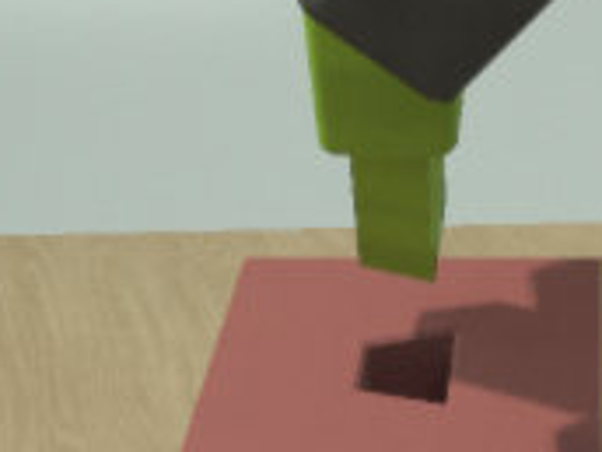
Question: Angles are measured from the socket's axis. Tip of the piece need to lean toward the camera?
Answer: Yes

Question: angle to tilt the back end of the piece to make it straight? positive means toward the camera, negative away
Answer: -11.8°

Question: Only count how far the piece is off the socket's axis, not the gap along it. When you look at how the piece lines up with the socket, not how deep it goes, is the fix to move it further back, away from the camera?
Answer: No

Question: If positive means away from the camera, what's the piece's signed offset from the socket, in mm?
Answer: +3.8 mm

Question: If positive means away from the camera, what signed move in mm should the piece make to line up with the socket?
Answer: -3.8 mm
